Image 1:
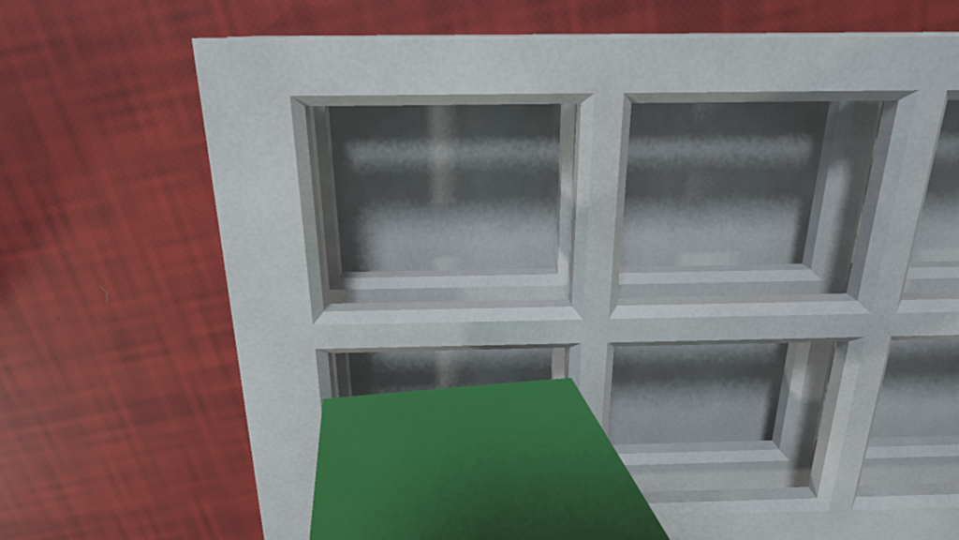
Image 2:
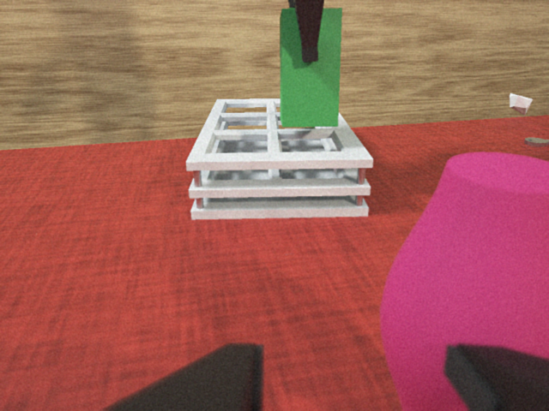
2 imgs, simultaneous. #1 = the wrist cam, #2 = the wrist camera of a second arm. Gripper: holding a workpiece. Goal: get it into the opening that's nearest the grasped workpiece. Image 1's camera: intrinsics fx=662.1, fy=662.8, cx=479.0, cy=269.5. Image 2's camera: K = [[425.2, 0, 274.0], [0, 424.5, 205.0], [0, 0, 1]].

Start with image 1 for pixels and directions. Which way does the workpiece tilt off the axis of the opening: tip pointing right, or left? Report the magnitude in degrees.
8° left

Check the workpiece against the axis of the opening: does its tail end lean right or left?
Right

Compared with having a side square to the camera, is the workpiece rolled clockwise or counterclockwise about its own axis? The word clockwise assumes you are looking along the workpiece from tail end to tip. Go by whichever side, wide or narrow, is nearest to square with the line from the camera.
Clockwise

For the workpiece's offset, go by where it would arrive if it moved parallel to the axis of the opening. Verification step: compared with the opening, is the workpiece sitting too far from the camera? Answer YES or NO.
NO

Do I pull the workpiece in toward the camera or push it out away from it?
Push it out away from the camera, 1.7 mm.

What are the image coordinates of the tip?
(451, 469)

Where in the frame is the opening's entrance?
(451, 438)

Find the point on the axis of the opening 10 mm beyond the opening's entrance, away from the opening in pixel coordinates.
(451, 467)

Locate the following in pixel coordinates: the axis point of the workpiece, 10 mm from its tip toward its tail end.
(459, 503)

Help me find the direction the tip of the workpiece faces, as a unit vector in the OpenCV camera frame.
[-0.17, -0.34, 0.93]

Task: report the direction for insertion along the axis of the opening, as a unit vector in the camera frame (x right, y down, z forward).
[-0.04, -0.34, 0.94]

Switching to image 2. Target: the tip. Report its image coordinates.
(307, 122)

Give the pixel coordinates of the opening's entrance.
(308, 140)

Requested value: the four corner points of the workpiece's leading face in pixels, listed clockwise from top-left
(280, 119), (328, 119), (338, 126), (282, 127)

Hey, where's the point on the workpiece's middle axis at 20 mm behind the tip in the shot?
(307, 93)

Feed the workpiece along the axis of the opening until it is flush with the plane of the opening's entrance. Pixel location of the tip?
(306, 140)

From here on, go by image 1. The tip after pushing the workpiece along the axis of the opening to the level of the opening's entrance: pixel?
(451, 432)
